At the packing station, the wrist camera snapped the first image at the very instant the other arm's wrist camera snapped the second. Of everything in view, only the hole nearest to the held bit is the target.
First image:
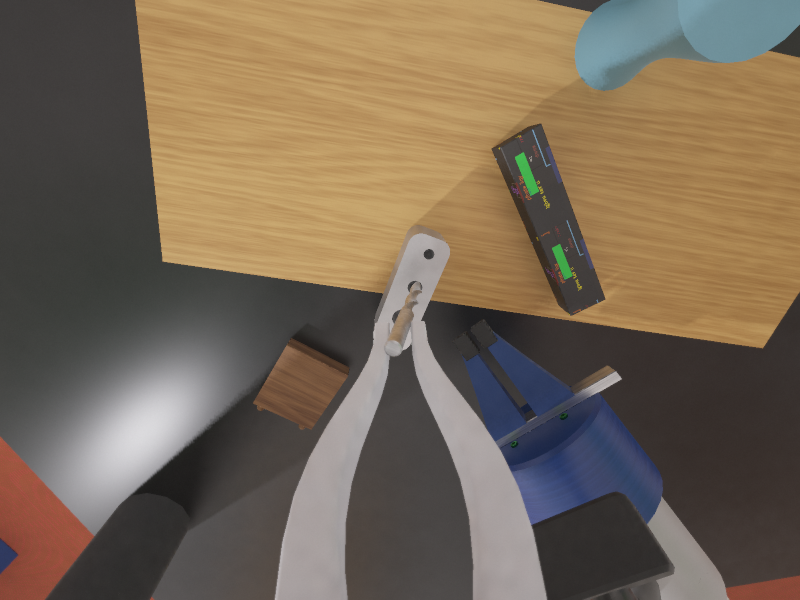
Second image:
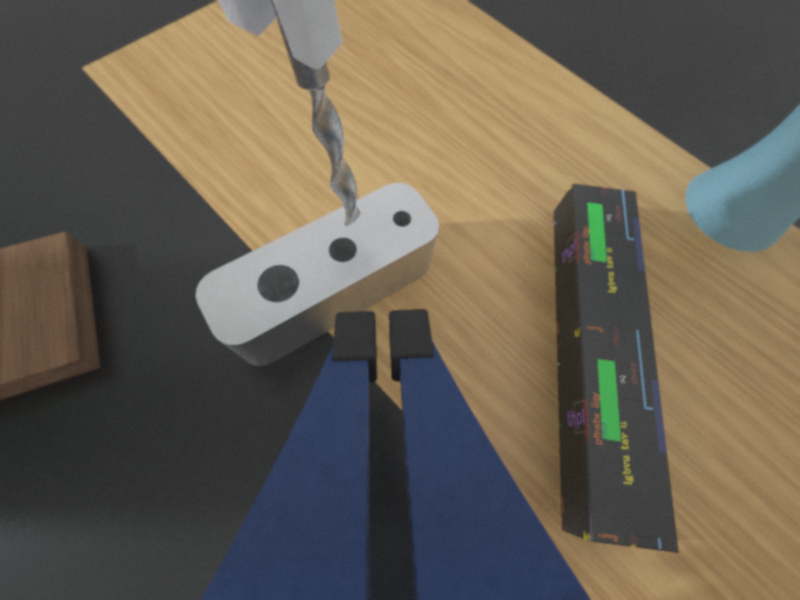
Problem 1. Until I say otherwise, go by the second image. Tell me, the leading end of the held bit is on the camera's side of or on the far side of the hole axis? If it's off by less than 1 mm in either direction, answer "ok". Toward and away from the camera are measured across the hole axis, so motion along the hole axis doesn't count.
far side

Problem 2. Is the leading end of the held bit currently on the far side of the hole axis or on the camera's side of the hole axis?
far side

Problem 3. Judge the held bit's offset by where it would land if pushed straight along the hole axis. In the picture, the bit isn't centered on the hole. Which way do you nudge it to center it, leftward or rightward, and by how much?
Leftward, 5 mm

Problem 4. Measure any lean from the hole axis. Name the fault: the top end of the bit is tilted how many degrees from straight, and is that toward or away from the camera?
9 degrees away from the camera

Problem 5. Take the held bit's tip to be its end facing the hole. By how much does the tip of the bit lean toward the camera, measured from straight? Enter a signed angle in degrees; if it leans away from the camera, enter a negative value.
9°

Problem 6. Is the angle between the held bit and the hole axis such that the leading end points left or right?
right
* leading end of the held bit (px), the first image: [417, 286]
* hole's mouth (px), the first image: [415, 287]
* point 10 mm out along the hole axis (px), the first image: [415, 292]
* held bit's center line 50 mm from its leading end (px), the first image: [405, 316]
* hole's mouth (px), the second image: [342, 249]
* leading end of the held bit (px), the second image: [352, 217]
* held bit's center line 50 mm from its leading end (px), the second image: [311, 71]
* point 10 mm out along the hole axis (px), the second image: [340, 235]
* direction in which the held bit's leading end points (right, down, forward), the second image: [0.09, 0.49, 0.86]
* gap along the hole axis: 15 mm
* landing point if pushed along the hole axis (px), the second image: [355, 239]
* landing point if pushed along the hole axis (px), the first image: [416, 279]

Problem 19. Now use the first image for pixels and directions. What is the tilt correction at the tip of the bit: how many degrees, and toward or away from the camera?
4° toward the camera

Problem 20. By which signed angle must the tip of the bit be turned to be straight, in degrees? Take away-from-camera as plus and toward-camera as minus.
-4°
